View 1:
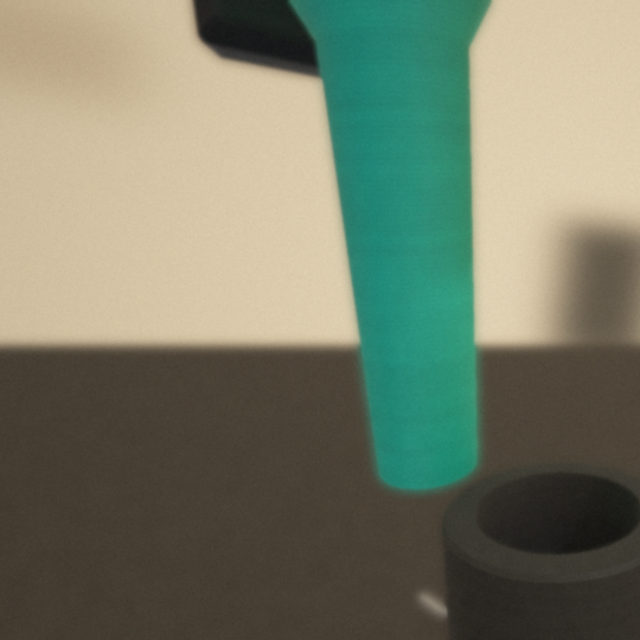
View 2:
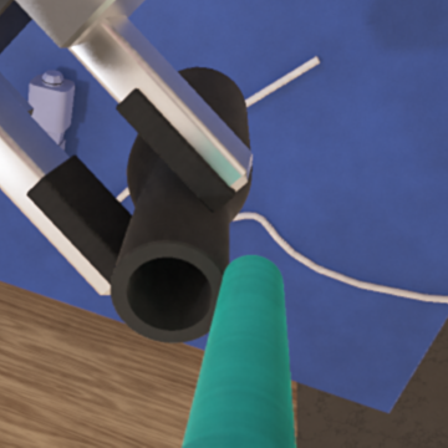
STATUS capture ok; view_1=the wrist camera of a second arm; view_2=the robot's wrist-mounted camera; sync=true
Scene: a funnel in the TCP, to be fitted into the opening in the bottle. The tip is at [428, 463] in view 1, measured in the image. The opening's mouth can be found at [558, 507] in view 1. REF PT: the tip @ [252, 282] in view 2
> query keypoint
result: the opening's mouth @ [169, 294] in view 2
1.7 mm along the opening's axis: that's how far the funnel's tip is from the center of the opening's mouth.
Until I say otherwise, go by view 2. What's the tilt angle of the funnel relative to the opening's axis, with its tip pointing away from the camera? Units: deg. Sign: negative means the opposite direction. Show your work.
Tip at [252, 282]
30 mm back along its center line: [243, 402]
If it were straight, that would be at [261, 416]
The difference has a component of 12.0 px closer to the camera
At about 6.11 px/mm, that's 12.0 / 6.11 = 2.0 mm
Its rear end leans asin(2.0 / 30) = 4° that way, so its tip points farther from the camera
Answer: +4
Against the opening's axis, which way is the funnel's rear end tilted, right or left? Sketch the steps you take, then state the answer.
Tip at [252, 282]
30 mm back along its center line: [243, 402]
If it were straight, that would be at [261, 416]
The difference has a component of 19.4 px left
At about 7.73 px/mm, that's 19.4 / 7.73 = 2.5 mm
Its rear end leans asin(2.5 / 30) = 5° that way, so its tip points right
Answer: Left
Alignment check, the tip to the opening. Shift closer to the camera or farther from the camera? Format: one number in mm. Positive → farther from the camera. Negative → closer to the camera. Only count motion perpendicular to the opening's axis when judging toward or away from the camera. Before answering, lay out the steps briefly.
View 2: tip at [252, 282], opening at [169, 294]
View 1: tip at [428, 463], opening at [558, 507]
Let g be the gap along the axis, d the offset away from view 2's camera, and s the offset to the right in view 2
s ≈ 15.1 mm
In view 2 it looks -4.5 mm out along the axis: 0.58 g + 0.81 d - 0.09 s = -4.5
In view 1 it looks 4.9 mm out along the axis: 0.89 g + 0.31 d + 0.33 s = 4.9
Solving: g = 1.7 mm, d = -5.1 mm
Answer: +5.1
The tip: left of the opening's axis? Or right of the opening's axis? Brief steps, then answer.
Tip at [252, 282], opening at [169, 294]
Gap along the axis ≈ 1.7 mm
Pushed straight in, it lands at [252, 276]
Its miss has a component of 82.3 px right
Scale that way ≈ 5.44 px/mm
Offset = 82.3 / 5.44 = 15.1 mm
Answer: Right
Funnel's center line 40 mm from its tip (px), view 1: [397, 68]
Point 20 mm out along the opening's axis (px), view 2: [156, 373]
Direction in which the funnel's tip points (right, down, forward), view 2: [0.15, -0.24, 0.96]
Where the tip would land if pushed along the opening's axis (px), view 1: [429, 478]
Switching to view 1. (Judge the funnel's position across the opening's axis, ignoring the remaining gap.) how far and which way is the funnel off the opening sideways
13.0 mm left
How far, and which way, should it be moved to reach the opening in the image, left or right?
13.0 mm right
